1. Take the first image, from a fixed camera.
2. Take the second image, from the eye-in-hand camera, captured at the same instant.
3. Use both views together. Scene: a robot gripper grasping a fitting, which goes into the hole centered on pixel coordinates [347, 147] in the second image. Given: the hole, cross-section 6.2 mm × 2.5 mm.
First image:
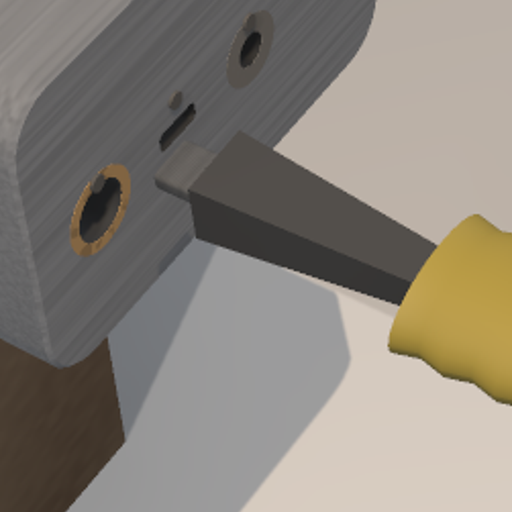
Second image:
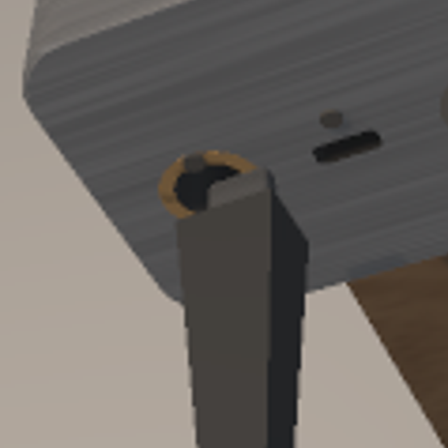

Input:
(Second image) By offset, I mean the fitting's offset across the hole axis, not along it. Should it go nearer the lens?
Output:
No
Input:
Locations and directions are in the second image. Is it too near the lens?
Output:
Yes
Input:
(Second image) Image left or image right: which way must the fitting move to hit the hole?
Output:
Image right
